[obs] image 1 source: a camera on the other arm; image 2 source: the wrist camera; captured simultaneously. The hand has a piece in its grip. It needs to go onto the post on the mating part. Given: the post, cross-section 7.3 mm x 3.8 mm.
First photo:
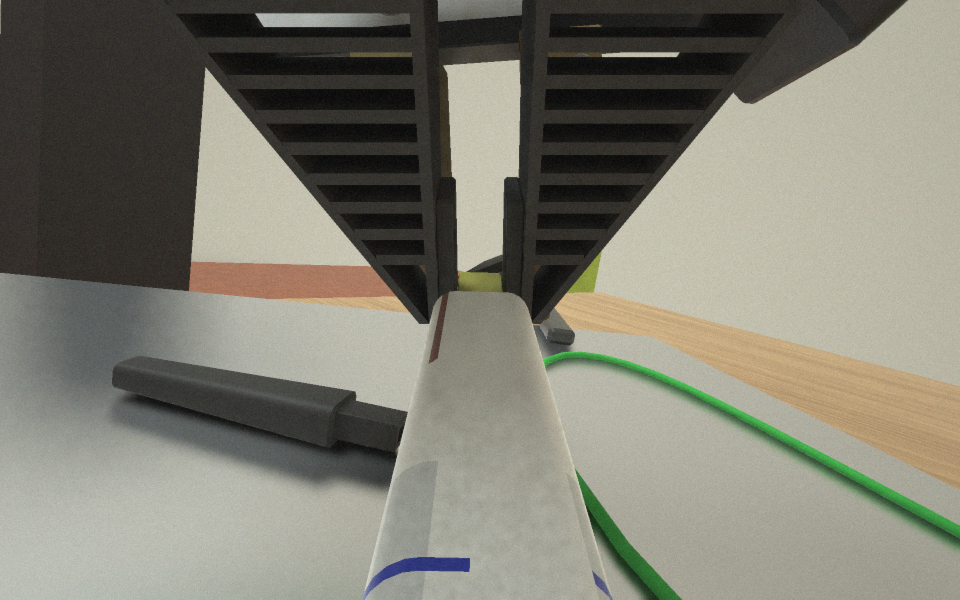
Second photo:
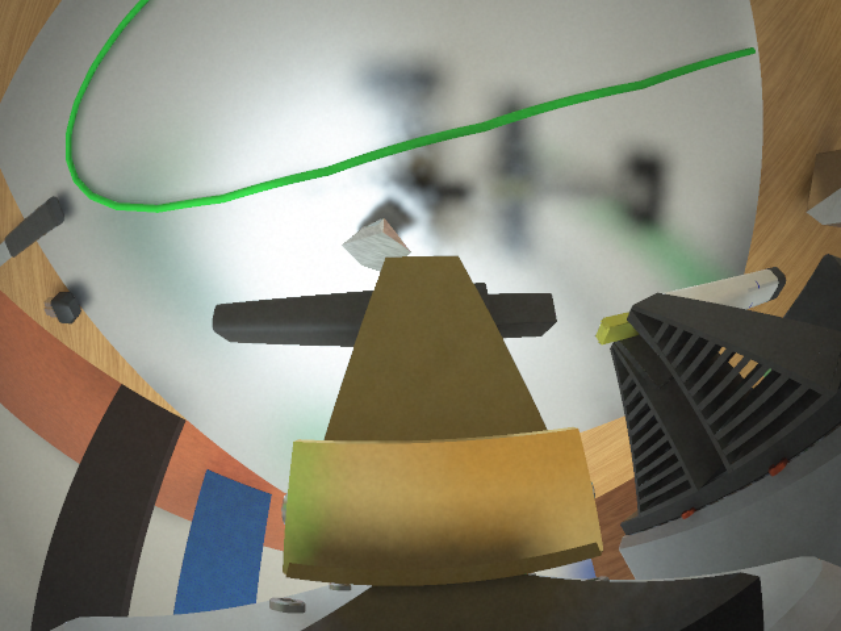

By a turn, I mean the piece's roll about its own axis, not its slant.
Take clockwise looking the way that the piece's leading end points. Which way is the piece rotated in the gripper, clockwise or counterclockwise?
Clockwise
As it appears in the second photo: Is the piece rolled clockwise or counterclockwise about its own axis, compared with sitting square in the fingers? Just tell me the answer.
Clockwise
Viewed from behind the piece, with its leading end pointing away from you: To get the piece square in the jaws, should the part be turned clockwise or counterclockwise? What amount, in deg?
Counterclockwise, 18°
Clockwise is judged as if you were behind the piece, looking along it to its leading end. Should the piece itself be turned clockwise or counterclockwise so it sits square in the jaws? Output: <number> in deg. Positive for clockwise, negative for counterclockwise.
-18
